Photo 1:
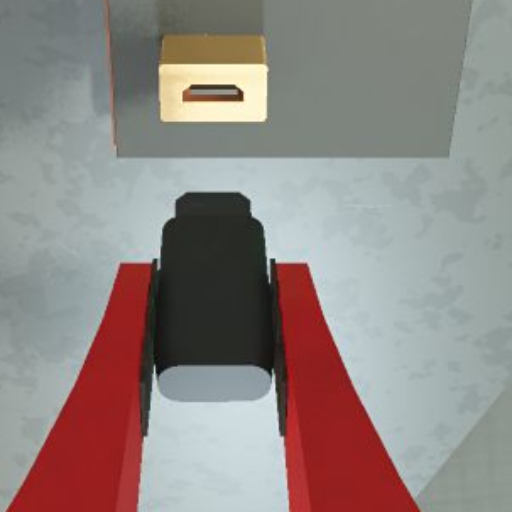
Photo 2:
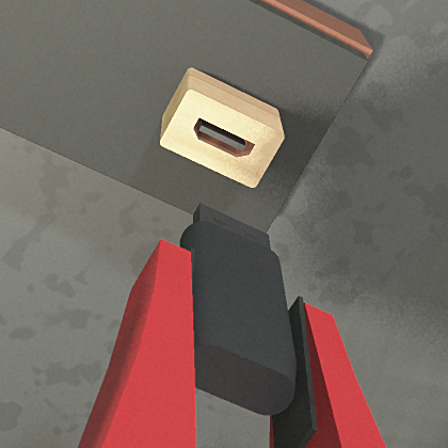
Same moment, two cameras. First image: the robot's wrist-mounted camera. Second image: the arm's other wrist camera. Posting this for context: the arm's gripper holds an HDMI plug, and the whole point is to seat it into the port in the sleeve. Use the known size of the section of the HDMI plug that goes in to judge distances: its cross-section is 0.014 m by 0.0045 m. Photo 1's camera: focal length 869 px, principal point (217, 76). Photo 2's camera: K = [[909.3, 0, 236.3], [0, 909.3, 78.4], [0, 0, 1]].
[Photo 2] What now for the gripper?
It's lined up and straight, so push it straight in.
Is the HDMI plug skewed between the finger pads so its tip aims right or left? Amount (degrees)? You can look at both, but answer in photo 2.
0°
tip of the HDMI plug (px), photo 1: (212, 201)
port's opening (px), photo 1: (213, 93)
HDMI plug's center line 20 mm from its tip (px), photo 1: (213, 272)
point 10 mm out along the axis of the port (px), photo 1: (213, 115)
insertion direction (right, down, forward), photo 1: [0.00, -0.47, 0.88]
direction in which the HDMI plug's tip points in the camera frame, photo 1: [-0.01, -0.47, 0.88]
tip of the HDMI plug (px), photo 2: (228, 228)
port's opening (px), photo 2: (222, 139)
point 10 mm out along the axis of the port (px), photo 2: (223, 157)
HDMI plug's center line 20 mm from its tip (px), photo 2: (232, 286)
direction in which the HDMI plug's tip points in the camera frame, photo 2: [-0.04, -0.31, 0.95]
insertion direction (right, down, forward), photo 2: [-0.04, -0.32, 0.95]
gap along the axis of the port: 41.6 mm
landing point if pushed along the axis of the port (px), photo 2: (222, 139)
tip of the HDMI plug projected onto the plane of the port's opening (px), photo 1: (213, 93)
